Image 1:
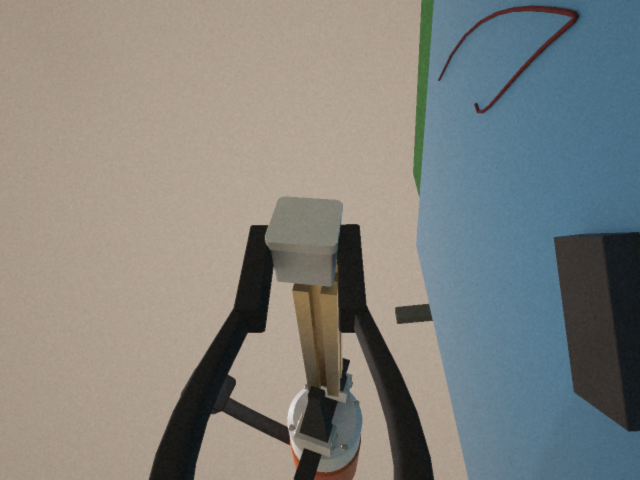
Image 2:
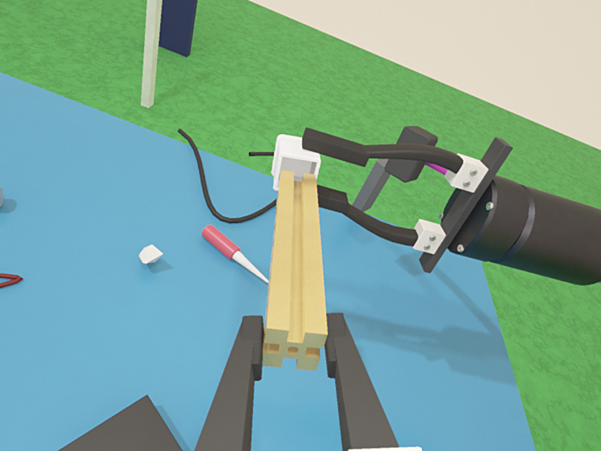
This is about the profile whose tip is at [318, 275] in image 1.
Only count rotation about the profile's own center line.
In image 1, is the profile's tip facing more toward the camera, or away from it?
toward
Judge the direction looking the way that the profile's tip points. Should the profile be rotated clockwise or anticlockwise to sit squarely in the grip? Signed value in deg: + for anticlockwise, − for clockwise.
9
